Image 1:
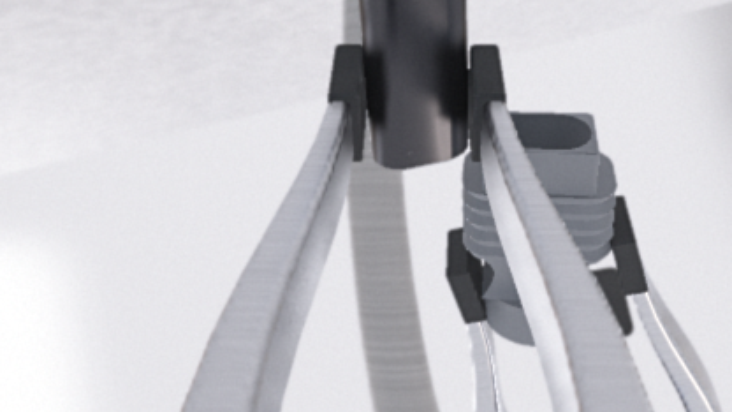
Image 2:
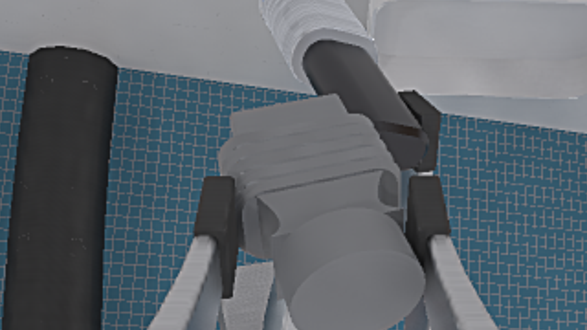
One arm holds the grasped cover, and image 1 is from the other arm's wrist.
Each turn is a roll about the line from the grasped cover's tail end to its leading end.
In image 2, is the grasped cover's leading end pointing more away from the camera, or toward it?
Away
